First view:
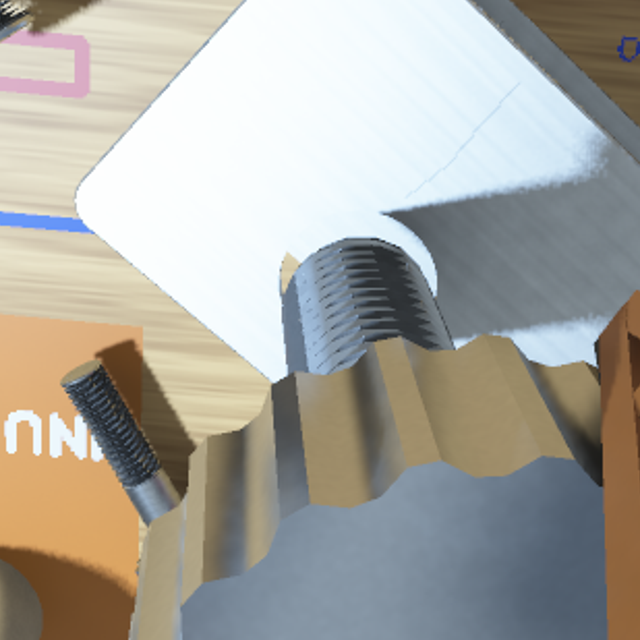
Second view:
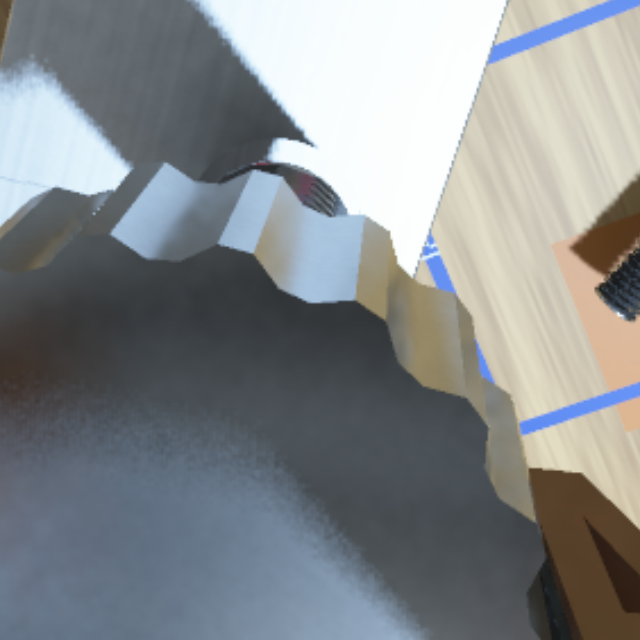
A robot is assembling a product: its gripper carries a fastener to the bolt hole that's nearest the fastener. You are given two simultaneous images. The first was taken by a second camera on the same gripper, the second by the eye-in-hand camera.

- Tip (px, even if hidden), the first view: (357, 305)
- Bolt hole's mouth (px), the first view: (357, 286)
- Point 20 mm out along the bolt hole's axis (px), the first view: (347, 346)
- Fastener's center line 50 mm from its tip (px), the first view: (406, 498)
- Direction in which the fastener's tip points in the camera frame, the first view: [-0.14, -0.32, 0.94]
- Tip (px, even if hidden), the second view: (273, 237)
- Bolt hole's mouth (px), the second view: (274, 219)
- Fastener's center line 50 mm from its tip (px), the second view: (221, 391)
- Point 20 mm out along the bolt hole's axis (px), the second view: (272, 287)
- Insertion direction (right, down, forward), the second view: [0.09, -0.29, 0.95]
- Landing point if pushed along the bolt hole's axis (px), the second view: (274, 217)
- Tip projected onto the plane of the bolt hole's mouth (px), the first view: (360, 287)
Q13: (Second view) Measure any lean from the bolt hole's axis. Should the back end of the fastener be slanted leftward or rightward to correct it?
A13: It should be slanted rightward.
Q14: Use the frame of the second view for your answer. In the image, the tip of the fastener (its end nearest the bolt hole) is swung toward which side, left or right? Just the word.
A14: right
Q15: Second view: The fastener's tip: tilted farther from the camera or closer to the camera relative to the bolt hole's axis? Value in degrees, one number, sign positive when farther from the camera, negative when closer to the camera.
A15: 7
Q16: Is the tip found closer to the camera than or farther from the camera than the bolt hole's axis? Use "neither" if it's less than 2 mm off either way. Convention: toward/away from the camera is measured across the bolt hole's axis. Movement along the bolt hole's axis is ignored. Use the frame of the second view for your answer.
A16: neither
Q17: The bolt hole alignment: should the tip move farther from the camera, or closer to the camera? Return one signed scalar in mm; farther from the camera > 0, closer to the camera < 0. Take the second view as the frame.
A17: 0.4
